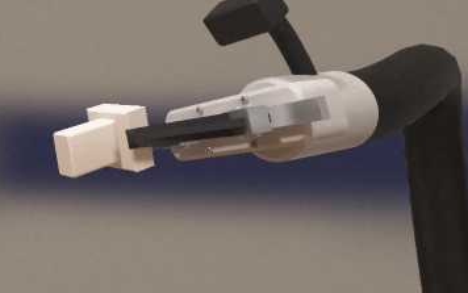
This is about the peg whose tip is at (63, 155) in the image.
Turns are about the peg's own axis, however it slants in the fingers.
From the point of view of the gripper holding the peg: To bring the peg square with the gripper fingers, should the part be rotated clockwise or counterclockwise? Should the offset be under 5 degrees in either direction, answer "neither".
clockwise
